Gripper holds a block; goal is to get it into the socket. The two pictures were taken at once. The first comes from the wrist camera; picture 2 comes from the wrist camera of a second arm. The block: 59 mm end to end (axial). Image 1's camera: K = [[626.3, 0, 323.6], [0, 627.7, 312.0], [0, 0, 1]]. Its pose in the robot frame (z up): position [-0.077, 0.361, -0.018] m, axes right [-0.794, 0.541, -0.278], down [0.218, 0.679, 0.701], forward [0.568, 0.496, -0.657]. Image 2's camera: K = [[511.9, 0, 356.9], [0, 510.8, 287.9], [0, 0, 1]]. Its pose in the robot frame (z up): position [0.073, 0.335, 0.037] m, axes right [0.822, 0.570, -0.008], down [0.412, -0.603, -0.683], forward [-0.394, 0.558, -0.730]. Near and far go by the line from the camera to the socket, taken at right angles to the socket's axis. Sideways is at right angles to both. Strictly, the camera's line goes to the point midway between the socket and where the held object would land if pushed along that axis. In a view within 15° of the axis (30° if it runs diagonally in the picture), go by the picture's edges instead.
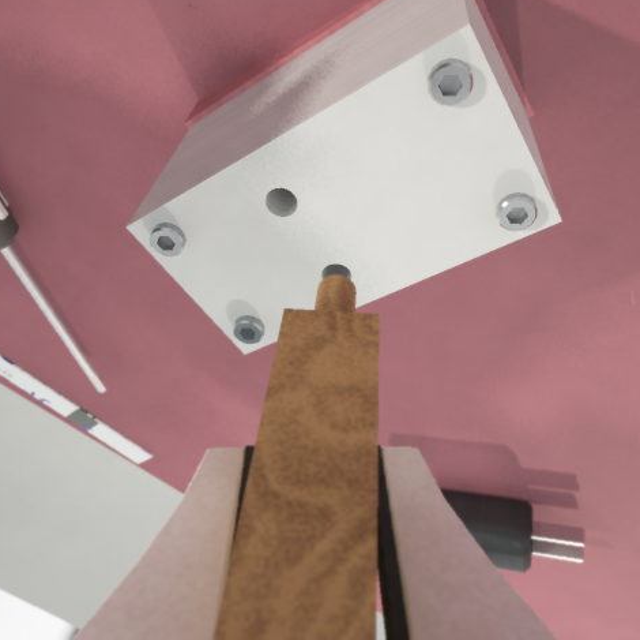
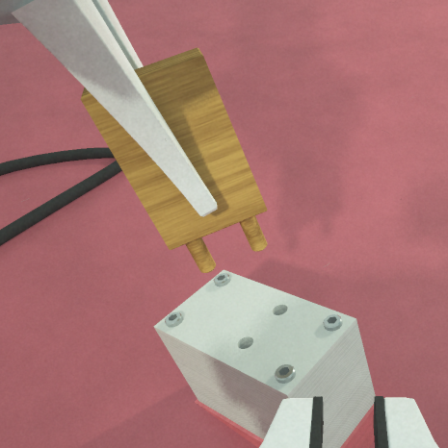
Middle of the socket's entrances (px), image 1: [310, 240]
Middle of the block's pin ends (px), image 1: [335, 338]
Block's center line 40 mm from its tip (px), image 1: [308, 616]
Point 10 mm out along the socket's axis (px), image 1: [302, 275]
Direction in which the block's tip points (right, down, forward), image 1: [0.08, -0.60, 0.80]
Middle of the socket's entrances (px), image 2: [263, 325]
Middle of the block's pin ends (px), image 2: [234, 258]
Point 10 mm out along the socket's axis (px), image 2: [254, 304]
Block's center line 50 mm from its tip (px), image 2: [158, 105]
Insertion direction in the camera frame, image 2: [0.17, 0.75, 0.64]
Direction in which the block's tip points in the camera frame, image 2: [0.24, 0.75, 0.62]
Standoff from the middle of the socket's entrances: 24.7 mm
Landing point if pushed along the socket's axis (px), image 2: [257, 314]
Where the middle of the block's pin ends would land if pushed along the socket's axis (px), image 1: [349, 241]
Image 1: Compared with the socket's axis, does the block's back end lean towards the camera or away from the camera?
Towards
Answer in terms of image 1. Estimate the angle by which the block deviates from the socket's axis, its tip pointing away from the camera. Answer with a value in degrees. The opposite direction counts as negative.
4
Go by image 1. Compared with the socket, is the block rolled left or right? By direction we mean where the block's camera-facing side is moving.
Right
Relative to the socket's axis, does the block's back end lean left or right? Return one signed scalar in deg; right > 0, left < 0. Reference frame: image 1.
1
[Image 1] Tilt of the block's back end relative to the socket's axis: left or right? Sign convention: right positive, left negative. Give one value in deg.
1
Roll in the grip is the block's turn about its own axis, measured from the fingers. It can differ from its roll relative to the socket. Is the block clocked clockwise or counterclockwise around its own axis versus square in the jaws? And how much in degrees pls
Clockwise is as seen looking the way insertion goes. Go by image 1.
0 degrees
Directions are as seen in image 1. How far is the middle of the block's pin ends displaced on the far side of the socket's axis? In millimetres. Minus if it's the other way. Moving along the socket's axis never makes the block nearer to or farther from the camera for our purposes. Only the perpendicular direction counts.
-1.3
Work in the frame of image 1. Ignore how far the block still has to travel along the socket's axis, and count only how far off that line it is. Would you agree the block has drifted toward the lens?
Yes
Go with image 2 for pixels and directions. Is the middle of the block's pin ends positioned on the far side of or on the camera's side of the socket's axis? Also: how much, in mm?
Far side, 6.8 mm
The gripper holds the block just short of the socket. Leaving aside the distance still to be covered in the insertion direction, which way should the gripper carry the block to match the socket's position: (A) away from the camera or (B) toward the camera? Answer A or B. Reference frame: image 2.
B
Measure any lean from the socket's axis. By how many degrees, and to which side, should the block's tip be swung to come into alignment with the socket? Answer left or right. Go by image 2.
3 degrees, left
